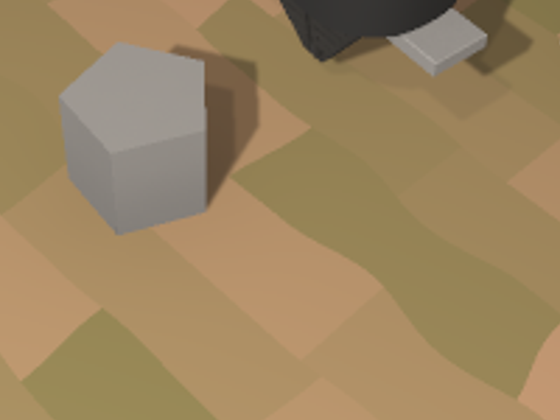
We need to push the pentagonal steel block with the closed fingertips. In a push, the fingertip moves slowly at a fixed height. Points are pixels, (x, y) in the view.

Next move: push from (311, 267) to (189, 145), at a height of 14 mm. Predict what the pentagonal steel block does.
It slides, and turns counterclockwise by about 40° (seen from above).
